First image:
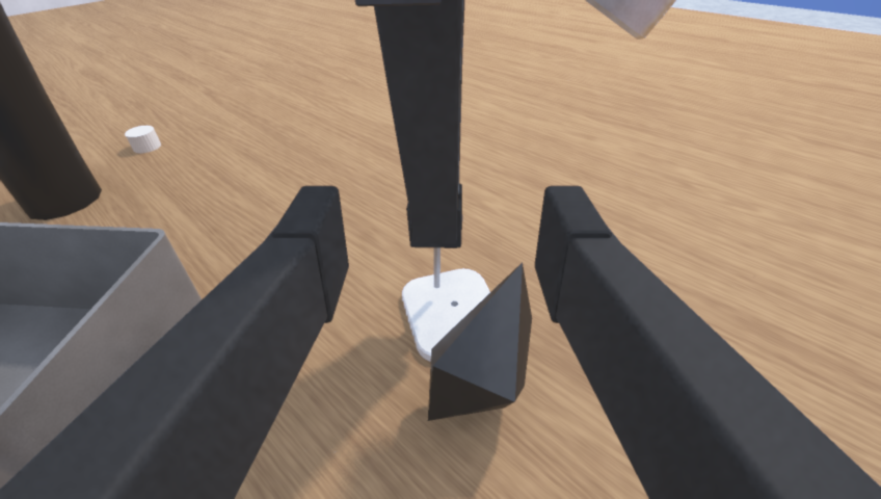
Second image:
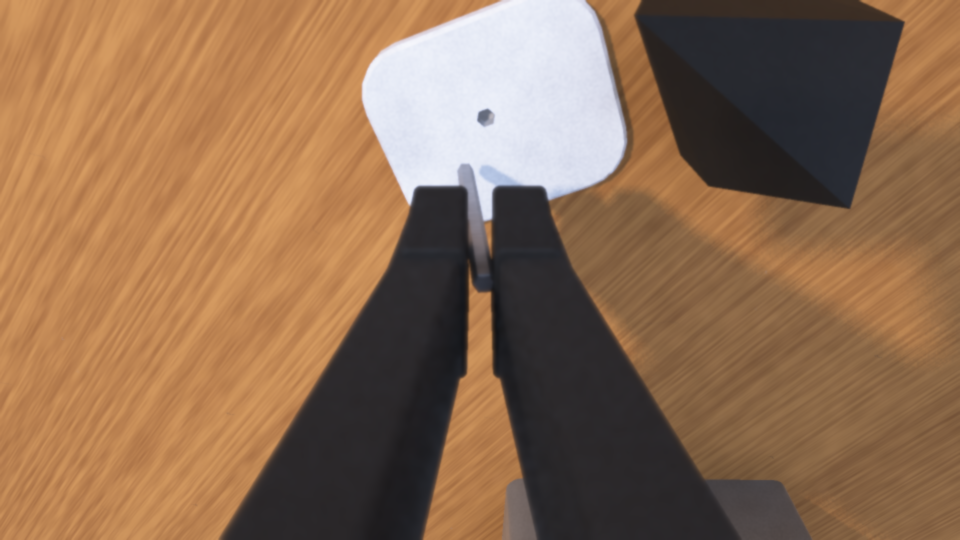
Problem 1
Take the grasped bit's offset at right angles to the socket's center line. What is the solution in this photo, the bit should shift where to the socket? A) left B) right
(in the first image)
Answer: B

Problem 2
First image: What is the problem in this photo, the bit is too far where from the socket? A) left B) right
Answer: A

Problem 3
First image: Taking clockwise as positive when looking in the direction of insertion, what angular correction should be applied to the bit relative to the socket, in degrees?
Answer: -18.3°

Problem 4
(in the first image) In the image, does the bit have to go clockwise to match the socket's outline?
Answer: No.

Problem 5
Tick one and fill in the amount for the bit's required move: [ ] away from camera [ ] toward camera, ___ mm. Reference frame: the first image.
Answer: Toward camera, 6 mm

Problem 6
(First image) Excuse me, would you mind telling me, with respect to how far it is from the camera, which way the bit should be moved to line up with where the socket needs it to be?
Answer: Nearer the camera

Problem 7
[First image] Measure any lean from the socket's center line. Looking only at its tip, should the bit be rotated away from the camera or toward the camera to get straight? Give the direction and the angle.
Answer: Toward the camera, 3.7°

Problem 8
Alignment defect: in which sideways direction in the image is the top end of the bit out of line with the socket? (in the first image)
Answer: Right

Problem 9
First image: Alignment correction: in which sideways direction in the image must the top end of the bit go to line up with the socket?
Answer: Left

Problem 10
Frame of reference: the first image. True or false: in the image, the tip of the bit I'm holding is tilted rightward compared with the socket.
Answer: False
